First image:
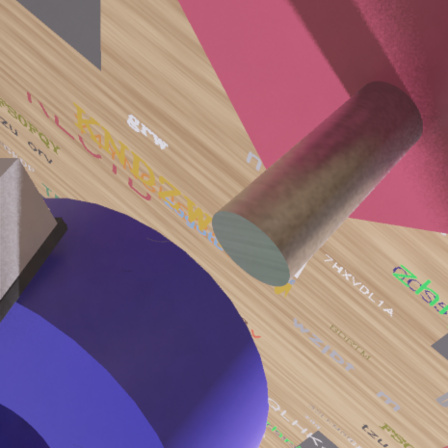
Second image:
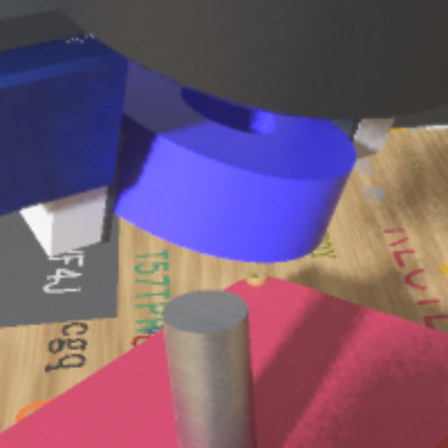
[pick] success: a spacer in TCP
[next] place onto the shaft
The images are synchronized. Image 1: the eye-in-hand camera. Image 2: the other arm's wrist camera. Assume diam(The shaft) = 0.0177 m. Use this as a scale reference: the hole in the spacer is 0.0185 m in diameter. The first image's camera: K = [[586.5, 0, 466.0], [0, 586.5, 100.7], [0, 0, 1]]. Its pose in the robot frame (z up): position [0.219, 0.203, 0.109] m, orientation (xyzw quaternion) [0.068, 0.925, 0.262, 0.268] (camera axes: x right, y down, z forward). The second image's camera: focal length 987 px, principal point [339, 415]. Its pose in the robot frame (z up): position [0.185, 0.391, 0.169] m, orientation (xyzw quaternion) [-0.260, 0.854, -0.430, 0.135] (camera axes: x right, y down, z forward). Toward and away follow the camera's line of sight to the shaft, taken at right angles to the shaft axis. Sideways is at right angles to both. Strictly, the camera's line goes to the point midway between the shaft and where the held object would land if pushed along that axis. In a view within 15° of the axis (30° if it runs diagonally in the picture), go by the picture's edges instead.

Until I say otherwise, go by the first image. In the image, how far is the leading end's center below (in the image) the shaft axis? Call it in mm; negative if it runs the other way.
-3.1
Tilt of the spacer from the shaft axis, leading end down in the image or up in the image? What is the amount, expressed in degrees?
0°
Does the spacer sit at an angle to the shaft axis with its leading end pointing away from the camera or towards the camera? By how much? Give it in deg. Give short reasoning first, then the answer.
If it were straight, the spacer would be seen about 80° from end-on
It's seen about 58° from end-on
Its tail end leans 80 - 58 = 22° towards the camera, so its leading end points away from the camera
=> away, 22°
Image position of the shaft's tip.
[250, 249]
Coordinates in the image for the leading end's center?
[110, 354]
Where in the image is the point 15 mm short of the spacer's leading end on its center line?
[12, 442]
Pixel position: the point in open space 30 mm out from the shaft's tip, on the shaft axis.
[94, 400]
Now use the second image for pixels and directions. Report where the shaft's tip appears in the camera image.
[205, 310]
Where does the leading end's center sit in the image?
[202, 189]
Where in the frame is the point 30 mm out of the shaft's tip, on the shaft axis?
[190, 171]
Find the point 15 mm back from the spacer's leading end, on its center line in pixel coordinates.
[225, 118]
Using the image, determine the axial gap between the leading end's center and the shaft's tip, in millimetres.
25.1 mm
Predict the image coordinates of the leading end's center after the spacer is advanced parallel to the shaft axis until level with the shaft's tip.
[213, 303]
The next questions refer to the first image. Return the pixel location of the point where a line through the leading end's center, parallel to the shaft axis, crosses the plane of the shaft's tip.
[239, 235]
